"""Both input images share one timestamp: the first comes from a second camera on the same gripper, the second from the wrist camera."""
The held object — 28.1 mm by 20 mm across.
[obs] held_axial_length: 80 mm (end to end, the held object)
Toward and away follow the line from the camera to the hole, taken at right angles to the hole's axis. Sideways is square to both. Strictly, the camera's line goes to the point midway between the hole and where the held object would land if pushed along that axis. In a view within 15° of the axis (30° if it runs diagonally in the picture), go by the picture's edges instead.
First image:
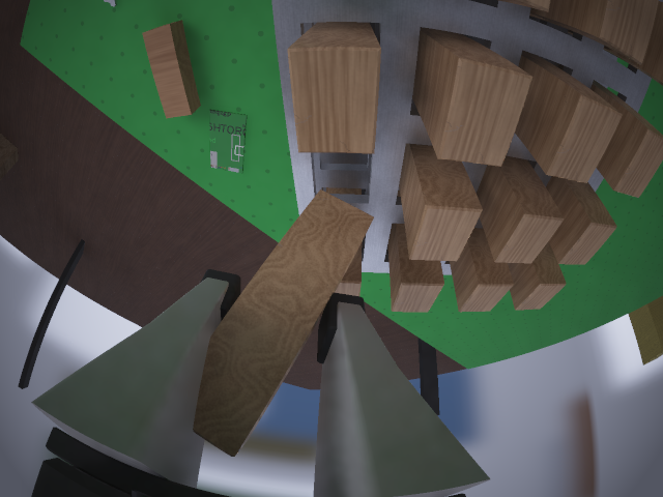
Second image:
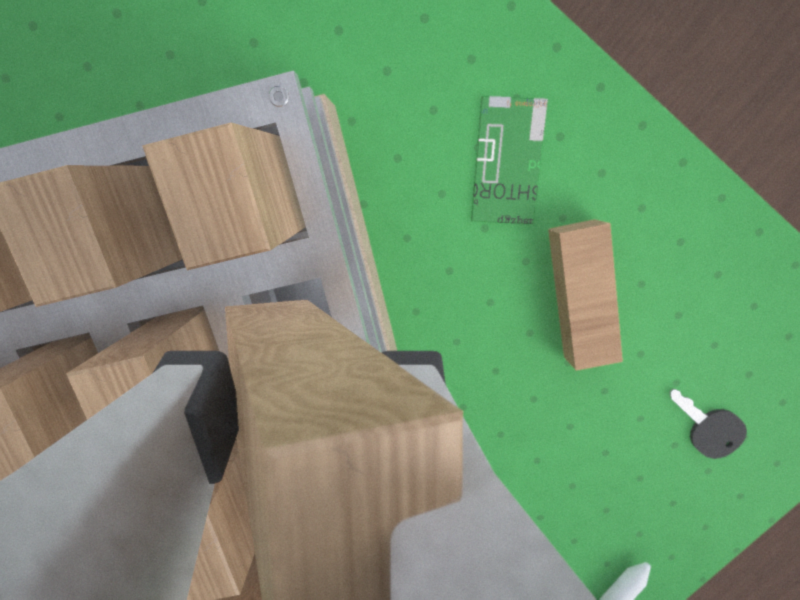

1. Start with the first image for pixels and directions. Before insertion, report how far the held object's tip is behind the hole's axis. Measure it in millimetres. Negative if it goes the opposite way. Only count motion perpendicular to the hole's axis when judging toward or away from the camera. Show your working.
The first image: tip at (339, 226), hole at (341, 173)
The second image: tip at (270, 356), hole at (296, 336)
Let g be the gap along the axis, d the offset away from the first image's camera, and s the offset to the right in the first image
s ≈ 0.5 mm
In the first image it looks 19.1 mm out along the axis: 0.6 g + 0.8 d = 19.1
In the second image it looks 7.5 mm out along the axis: 0.39 g - 0.7 d + 0.6 s = 7.5
Solving: g = 26.1 mm, d = 4.3 mm
Answer: 4.3
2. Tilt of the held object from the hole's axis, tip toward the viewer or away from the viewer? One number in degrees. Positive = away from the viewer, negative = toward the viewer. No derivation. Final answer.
-2
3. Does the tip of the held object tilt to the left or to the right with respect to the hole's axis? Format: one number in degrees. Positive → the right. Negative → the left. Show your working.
Tip at (339, 226)
50 mm back along its center line: (263, 344)
If it were straight, that would be at (329, 362)
The difference has a component of 68.5 px to the left
At about 3.56 px/mm, that's 68.5 / 3.56 = 19.2 mm
Its rear end leans asin(19.2 / 50) = 23° that way, so its tip points to the right
Answer: 23
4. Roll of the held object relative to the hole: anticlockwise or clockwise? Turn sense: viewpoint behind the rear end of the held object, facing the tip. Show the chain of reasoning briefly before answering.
Across its tip, its midline runs from (317, 214) to (361, 238)
Matched to the hole, that would run from (317, 218) to (362, 234)
So it's rolled about 14° clockwise
Answer: clockwise
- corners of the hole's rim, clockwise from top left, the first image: (309, 139), (374, 141), (368, 203), (314, 201)
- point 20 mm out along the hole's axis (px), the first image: (339, 206)
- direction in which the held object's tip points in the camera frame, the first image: [0.45, -0.72, 0.53]
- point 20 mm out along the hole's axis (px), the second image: (281, 362)
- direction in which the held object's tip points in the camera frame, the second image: [-0.37, -0.13, 0.92]
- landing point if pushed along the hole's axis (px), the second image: (291, 323)
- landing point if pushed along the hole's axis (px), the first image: (342, 182)
